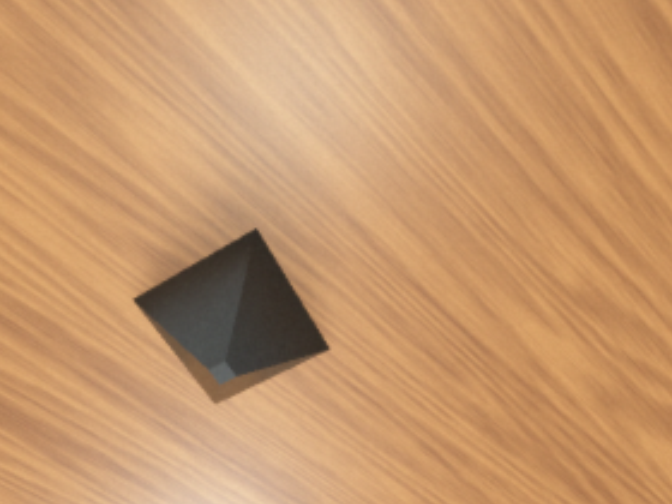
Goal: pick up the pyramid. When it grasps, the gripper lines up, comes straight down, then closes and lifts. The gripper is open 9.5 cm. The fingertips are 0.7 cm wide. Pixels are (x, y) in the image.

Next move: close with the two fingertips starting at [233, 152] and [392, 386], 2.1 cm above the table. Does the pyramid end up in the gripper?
No
